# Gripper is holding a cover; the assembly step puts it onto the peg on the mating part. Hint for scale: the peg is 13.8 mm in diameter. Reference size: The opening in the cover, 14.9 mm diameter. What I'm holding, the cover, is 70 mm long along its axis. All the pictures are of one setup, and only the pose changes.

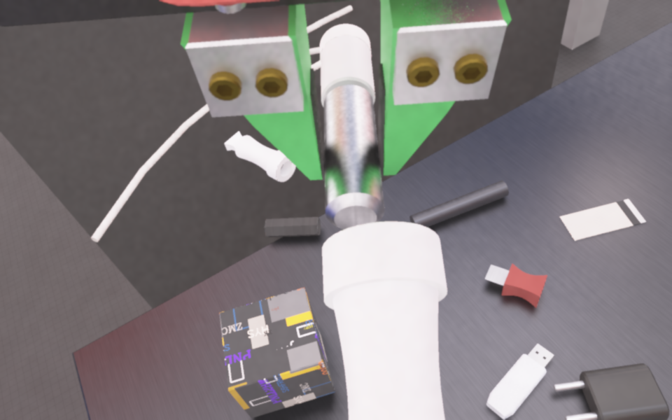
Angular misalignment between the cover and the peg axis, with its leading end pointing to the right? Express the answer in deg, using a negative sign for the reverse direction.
0

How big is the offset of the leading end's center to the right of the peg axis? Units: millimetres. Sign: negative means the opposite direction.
5

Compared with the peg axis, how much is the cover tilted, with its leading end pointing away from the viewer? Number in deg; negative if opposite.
-12
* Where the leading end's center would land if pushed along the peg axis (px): (377, 217)
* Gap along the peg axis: 8 mm

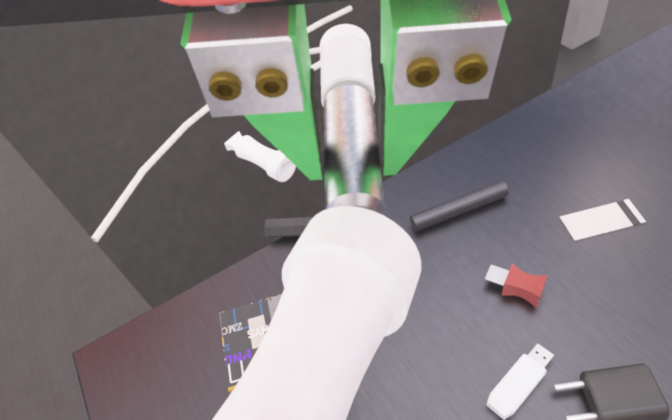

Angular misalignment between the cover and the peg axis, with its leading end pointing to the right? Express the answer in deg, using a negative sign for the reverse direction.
21

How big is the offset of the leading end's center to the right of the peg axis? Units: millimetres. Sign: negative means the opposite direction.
1

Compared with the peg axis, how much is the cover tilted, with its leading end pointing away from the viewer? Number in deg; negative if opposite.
14
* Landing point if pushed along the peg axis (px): (358, 209)
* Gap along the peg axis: 12 mm

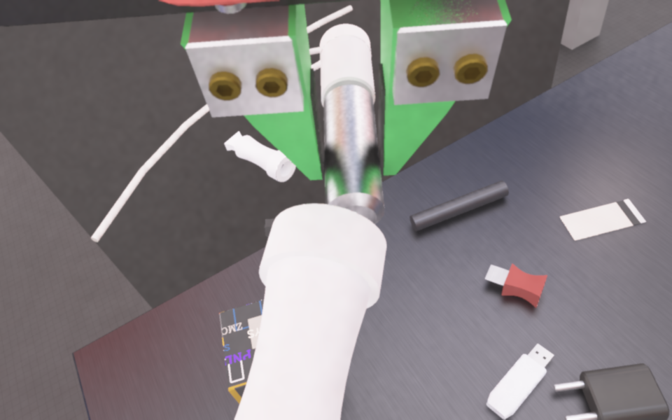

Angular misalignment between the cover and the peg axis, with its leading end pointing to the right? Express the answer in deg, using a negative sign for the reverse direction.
12

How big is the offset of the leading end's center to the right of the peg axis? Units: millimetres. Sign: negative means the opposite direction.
-6

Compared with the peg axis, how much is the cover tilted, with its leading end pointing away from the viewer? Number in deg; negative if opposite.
-2
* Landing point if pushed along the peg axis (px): (328, 219)
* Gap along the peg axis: 5 mm

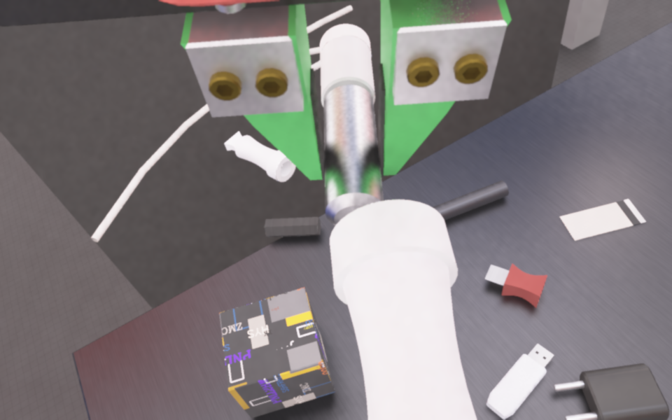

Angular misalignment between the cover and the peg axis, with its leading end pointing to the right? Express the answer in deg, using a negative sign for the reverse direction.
-4

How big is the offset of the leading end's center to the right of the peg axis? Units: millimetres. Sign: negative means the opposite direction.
7

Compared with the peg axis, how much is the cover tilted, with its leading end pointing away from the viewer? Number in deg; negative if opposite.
0
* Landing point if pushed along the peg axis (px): (385, 216)
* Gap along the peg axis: 6 mm

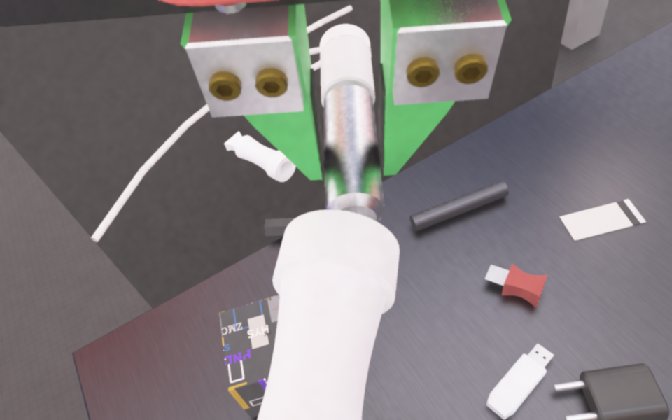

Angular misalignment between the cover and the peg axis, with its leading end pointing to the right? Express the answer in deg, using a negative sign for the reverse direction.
10

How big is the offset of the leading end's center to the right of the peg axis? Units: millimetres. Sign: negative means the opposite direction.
-3

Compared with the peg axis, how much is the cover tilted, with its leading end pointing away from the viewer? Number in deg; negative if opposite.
0
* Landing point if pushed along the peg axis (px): (340, 220)
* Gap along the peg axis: 7 mm

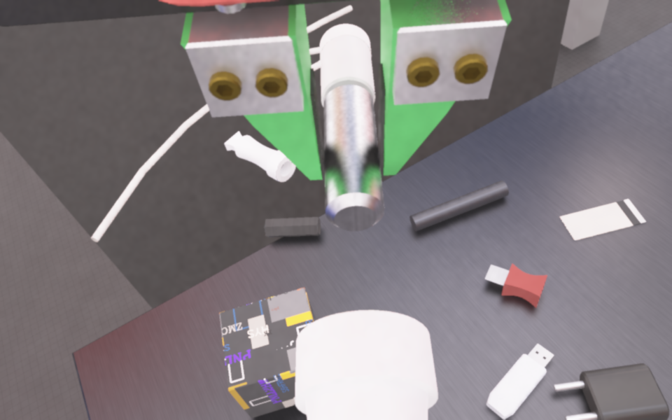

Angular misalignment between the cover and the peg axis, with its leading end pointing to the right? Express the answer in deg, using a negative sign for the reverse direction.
0

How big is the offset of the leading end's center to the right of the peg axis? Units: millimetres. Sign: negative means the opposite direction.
0

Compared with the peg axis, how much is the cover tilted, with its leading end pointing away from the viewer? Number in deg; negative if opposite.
0
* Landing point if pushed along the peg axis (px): (355, 218)
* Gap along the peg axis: 30 mm

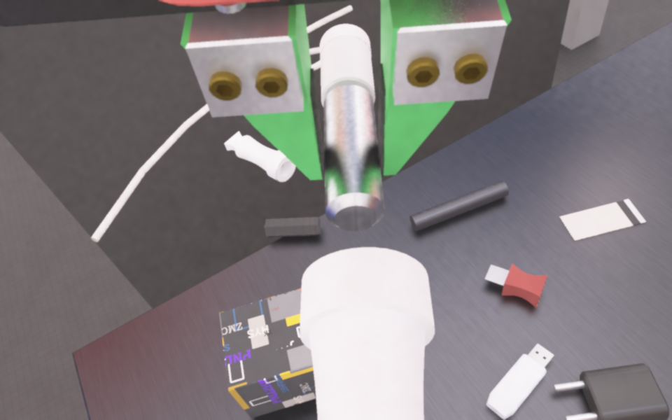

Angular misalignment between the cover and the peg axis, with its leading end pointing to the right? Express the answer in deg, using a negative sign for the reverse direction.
1

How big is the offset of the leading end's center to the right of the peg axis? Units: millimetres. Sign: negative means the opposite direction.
1

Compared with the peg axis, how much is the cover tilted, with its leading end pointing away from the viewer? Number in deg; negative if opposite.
0
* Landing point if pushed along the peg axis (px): (360, 213)
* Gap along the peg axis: 18 mm

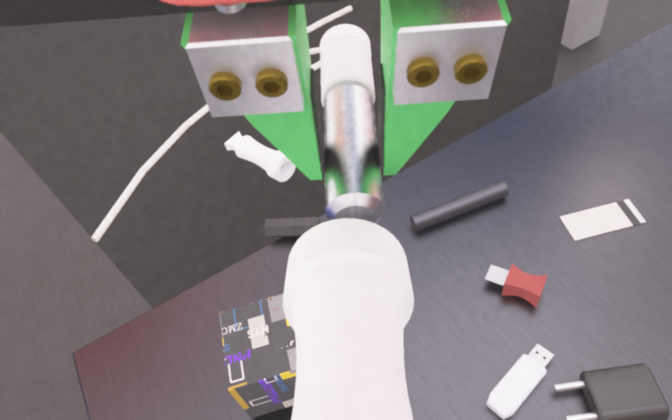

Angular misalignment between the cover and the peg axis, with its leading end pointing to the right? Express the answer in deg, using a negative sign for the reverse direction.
0

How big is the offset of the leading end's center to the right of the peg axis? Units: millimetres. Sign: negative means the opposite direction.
-2

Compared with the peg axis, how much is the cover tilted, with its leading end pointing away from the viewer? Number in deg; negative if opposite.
21
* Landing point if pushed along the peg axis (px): (345, 221)
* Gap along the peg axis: 13 mm
